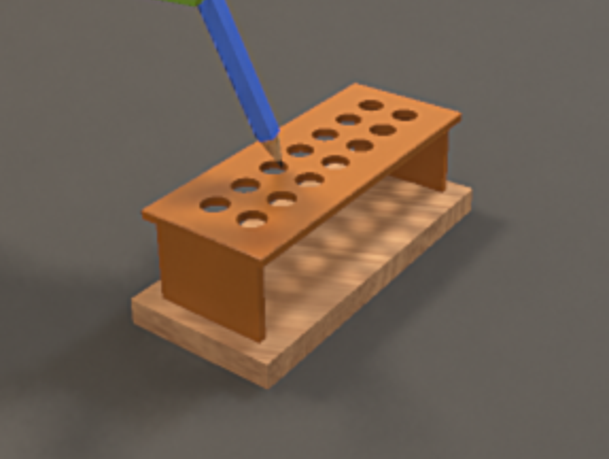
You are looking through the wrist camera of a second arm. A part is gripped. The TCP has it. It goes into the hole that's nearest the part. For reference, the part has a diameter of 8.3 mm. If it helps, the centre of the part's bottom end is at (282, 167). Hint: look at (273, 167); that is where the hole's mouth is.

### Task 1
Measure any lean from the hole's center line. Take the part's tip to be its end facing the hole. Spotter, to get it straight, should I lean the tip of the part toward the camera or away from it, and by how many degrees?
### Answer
Toward the camera, 9°
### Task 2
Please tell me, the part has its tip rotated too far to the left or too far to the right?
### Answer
Too far to the right.
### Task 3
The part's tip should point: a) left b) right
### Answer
a
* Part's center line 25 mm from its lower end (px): (255, 105)
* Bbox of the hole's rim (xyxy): [258, 160, 288, 174]
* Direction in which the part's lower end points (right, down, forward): [0.30, 0.78, 0.54]
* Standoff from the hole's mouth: 0.3 mm
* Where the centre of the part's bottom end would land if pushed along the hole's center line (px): (282, 167)
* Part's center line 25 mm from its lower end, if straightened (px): (280, 94)
